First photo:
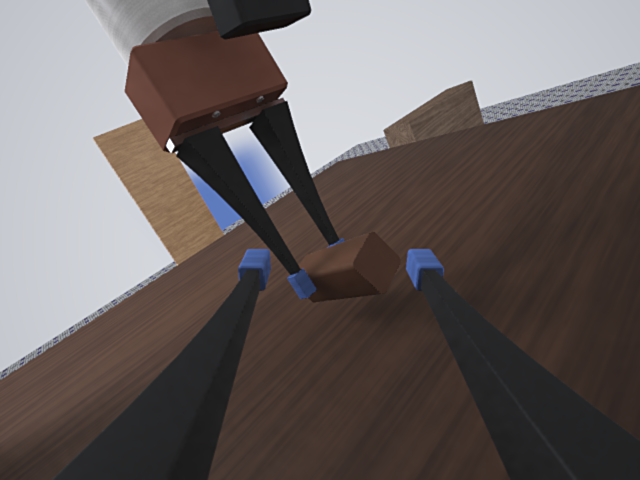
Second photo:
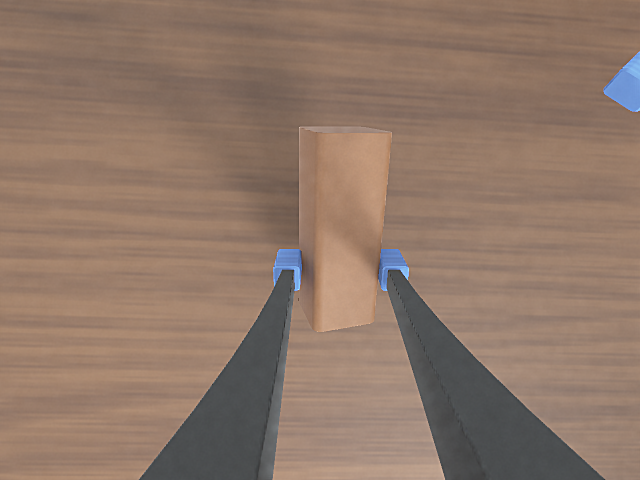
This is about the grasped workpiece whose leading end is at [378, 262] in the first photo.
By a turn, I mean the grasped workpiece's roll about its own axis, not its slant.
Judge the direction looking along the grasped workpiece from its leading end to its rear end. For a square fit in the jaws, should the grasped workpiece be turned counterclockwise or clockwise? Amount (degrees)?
18° clockwise

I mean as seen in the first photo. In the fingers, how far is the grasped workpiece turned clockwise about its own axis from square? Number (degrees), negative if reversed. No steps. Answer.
-18

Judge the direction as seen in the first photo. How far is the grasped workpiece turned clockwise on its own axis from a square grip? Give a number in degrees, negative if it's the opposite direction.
-18
